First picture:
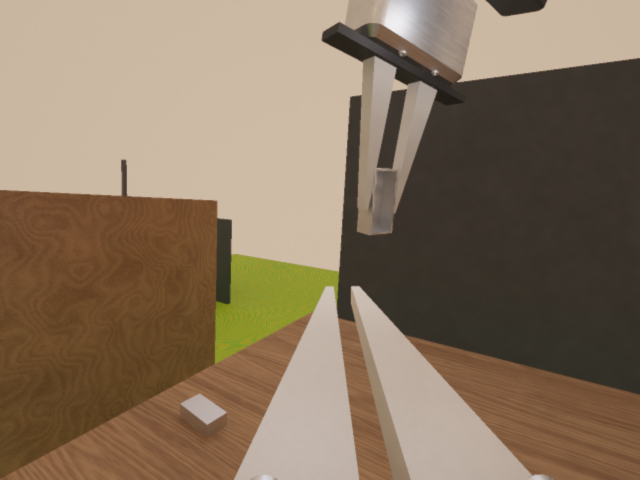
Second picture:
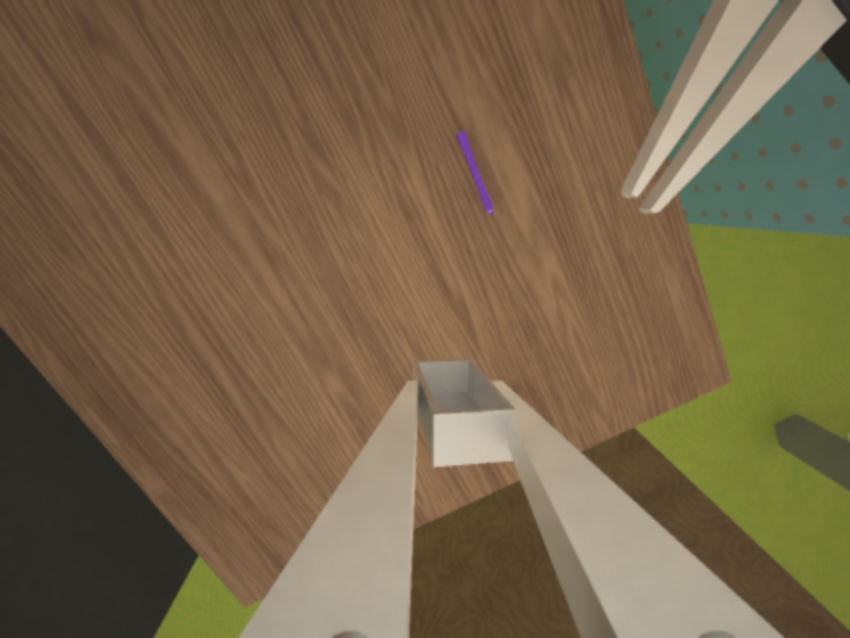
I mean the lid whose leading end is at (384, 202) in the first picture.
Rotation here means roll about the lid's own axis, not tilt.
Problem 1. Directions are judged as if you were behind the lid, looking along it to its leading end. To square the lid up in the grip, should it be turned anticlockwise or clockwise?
Anticlockwise
